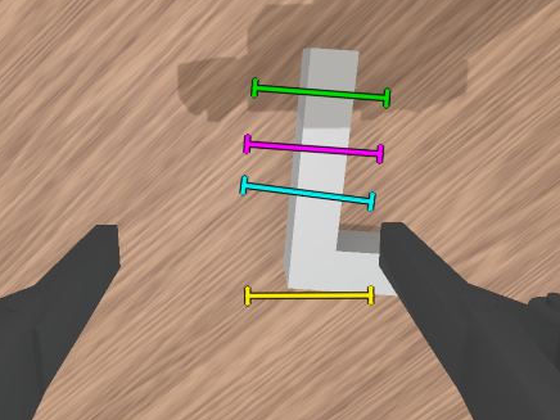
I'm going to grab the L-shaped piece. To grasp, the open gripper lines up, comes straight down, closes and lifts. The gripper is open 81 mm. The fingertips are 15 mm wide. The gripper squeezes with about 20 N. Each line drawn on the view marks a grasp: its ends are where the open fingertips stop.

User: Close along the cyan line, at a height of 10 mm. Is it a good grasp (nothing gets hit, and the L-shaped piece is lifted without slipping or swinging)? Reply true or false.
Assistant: true
